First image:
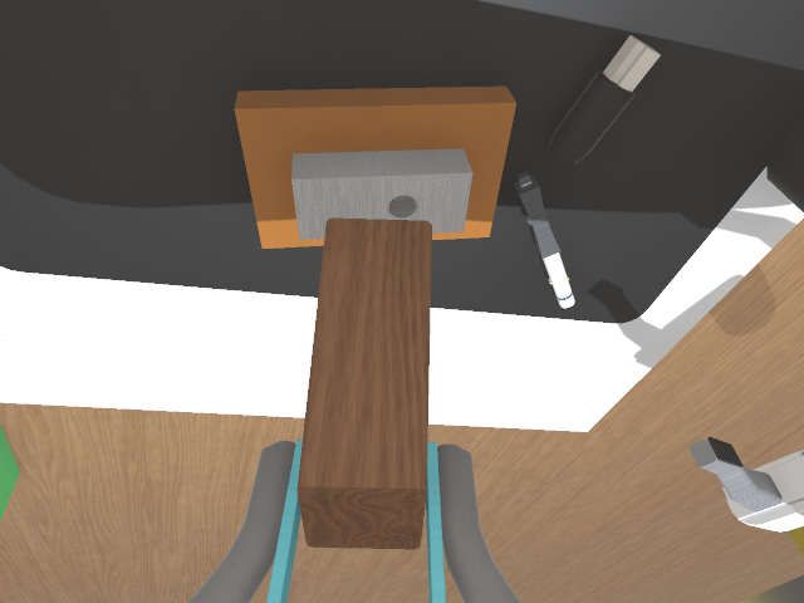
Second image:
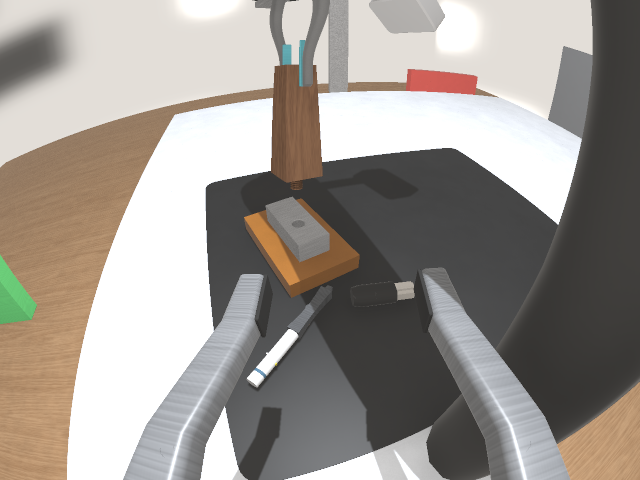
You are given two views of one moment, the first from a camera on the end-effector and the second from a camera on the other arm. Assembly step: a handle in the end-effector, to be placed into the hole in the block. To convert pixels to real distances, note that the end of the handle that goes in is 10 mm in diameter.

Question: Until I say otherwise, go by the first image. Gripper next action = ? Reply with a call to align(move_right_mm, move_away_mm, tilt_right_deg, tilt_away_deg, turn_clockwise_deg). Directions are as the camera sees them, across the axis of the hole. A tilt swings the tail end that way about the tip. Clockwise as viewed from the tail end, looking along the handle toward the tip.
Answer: align(10.1, 7.7, 6, 7, 0)
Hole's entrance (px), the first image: (402, 208)
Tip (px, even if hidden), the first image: (380, 241)
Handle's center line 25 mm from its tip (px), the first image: (377, 287)
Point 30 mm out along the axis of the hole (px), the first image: (414, 260)
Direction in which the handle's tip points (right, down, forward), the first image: [0.01, -0.64, 0.77]
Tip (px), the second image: (296, 188)
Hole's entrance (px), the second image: (298, 223)
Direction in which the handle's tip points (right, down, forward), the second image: [-0.01, 0.86, 0.50]
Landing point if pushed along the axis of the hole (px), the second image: (298, 214)
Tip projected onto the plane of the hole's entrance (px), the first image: (373, 196)
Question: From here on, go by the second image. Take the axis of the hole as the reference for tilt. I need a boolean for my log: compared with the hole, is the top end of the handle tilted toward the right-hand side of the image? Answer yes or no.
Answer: yes
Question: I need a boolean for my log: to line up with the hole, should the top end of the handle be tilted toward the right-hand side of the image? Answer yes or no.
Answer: no
